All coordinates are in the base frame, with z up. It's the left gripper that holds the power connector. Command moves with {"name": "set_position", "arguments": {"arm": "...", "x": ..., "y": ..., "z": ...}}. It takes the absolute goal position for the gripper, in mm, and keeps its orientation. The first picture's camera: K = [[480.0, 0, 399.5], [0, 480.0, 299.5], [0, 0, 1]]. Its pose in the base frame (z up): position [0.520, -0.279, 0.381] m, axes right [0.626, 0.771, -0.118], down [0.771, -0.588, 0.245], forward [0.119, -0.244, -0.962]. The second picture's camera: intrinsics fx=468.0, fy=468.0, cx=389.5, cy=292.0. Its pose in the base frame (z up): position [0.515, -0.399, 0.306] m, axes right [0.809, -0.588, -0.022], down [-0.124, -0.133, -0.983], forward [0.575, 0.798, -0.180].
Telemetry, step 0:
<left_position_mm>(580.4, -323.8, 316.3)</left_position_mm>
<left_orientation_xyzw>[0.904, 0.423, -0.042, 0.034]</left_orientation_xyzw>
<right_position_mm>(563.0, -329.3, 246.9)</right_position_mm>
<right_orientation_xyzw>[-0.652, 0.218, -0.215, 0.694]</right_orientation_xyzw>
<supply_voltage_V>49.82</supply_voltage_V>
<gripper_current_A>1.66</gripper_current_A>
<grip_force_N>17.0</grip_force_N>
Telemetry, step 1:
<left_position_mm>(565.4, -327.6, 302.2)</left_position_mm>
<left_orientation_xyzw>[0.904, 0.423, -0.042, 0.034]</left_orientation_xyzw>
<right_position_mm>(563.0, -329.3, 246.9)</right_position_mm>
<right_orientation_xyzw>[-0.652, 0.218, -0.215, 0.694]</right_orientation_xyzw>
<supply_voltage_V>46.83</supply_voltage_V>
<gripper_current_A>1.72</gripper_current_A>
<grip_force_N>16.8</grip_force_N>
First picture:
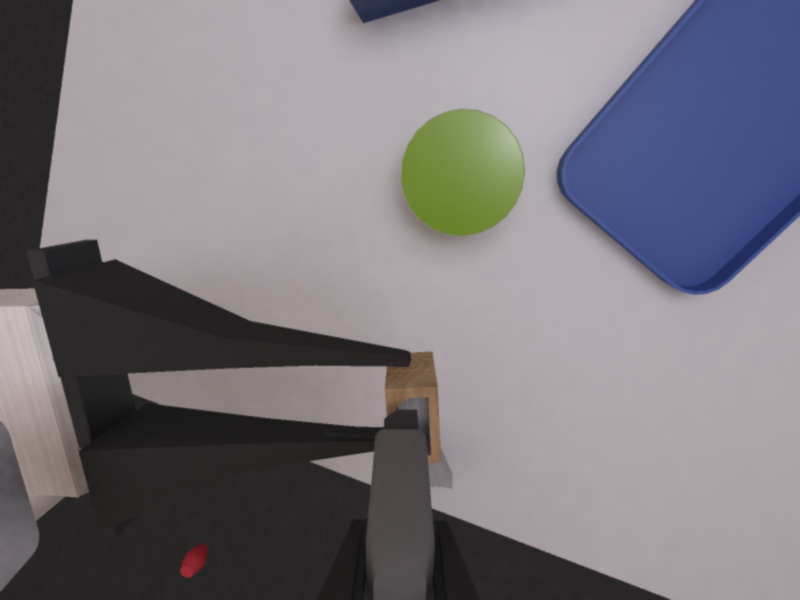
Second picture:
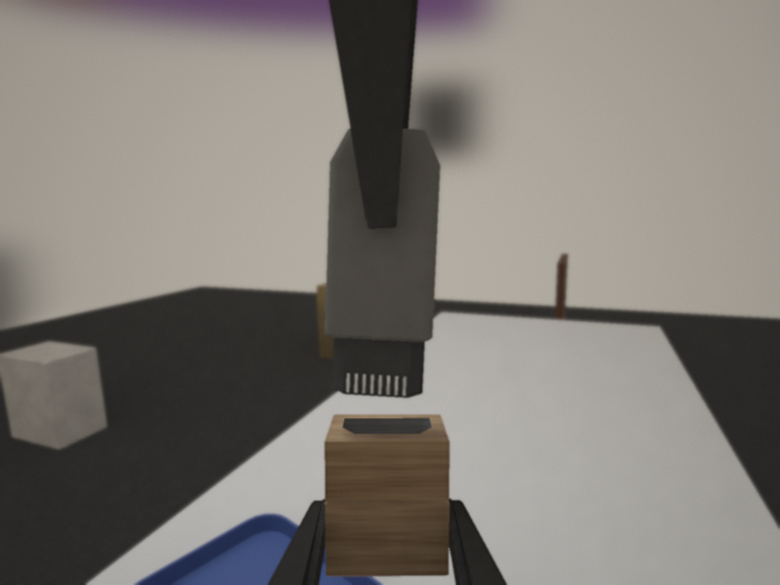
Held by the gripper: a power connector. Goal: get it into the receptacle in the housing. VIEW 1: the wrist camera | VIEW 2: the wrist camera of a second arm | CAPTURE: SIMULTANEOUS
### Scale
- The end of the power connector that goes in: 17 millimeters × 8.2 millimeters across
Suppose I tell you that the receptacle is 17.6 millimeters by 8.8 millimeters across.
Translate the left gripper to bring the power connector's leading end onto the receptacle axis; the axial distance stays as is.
{"name": "set_position", "arguments": {"arm": "left", "x": 568.8, "y": -325.9, "z": 301.8}}
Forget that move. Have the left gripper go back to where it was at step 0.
{"name": "set_position", "arguments": {"arm": "left", "x": 580.4, "y": -323.8, "z": 316.3}}
